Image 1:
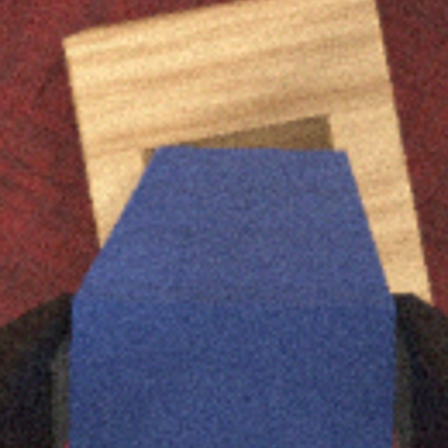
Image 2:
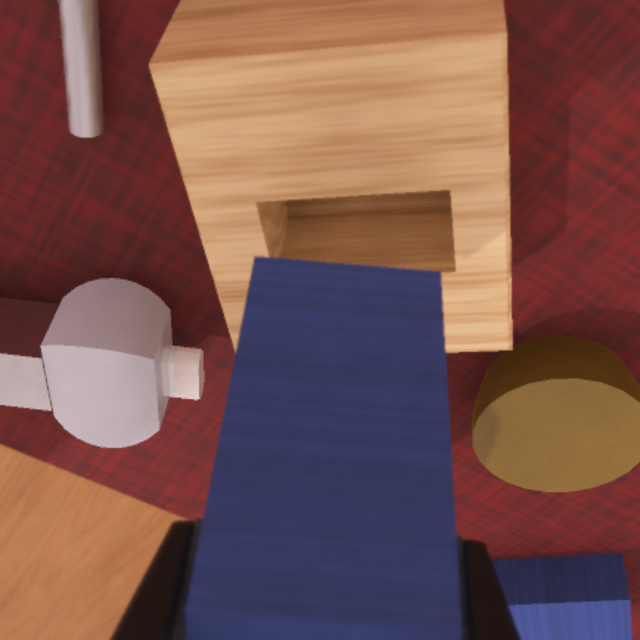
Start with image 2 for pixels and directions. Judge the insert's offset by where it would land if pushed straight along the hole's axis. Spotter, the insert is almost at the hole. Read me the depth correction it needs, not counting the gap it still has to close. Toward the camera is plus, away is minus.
+1.8 mm
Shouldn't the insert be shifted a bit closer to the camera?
Yes
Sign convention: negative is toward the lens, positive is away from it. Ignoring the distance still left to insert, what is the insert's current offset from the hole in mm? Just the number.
1.8
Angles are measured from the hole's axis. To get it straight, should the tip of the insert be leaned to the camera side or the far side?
Lean it 1.9° to the camera side.
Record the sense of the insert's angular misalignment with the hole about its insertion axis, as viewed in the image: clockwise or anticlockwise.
clockwise
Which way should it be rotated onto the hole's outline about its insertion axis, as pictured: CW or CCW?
CCW
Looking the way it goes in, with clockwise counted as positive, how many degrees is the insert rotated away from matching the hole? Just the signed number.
+11.7
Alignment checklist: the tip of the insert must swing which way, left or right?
right
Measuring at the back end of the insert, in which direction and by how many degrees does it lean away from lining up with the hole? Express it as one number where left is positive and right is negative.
-2.0°
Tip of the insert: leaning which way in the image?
Left
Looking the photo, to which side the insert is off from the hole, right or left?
Left
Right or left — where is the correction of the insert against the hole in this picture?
Right
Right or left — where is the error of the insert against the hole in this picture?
Left
